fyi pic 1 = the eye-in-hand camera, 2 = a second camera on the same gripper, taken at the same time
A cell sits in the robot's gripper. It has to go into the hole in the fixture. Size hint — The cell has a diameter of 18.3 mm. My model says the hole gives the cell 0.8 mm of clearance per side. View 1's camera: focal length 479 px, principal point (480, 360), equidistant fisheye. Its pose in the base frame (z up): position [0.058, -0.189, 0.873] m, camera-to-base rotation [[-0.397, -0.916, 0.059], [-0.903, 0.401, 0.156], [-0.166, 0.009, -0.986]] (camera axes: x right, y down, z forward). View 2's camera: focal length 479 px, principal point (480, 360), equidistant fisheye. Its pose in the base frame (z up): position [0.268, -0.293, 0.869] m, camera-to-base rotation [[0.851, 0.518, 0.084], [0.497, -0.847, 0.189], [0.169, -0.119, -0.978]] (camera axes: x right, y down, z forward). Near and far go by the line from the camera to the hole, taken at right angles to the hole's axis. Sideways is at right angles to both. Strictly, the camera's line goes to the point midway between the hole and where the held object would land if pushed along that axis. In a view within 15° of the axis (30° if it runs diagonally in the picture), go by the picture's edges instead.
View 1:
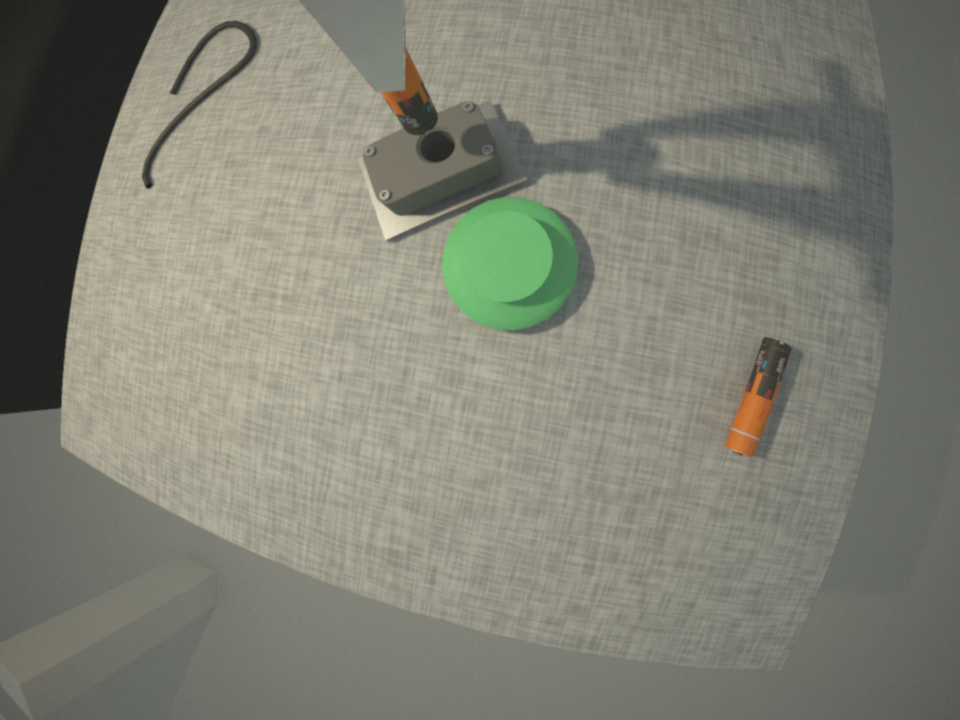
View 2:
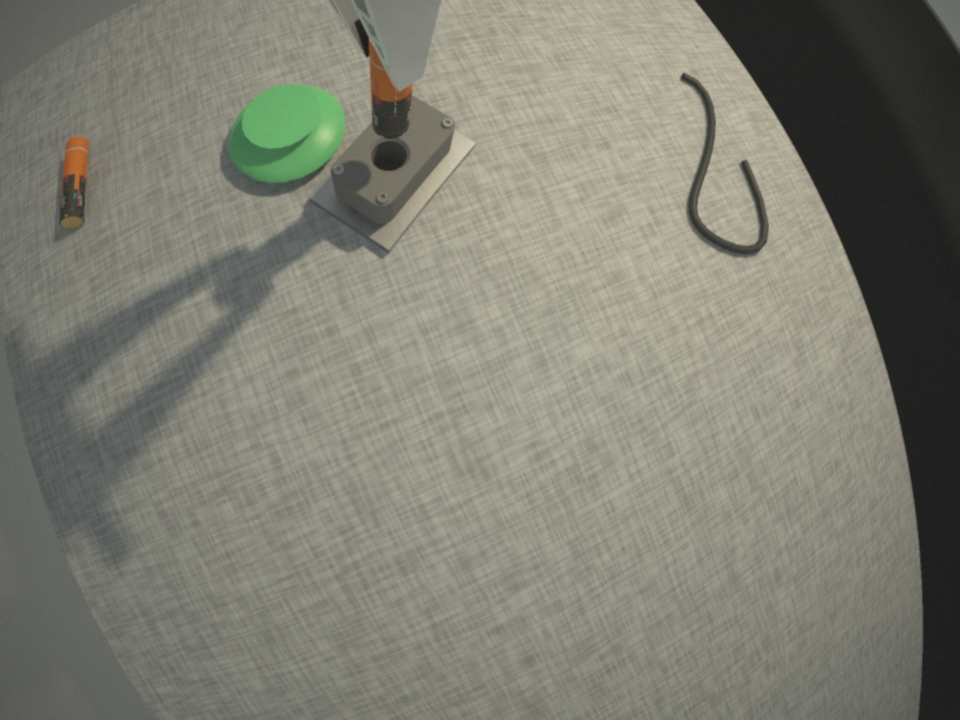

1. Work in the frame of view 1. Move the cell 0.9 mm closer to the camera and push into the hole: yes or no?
Yes. It's already straight, so go ahead.
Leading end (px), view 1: (420, 119)
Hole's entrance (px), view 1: (436, 144)
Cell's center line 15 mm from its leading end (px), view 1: (411, 104)
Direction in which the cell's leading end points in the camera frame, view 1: [0.15, 0.03, 0.99]
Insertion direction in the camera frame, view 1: [0.17, -0.01, 0.99]
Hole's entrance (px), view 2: (388, 154)
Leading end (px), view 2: (390, 123)
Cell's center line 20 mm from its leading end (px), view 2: (391, 101)
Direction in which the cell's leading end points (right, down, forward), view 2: [-0.17, 0.08, 0.98]
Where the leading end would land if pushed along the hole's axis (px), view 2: (390, 154)
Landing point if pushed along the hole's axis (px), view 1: (435, 143)
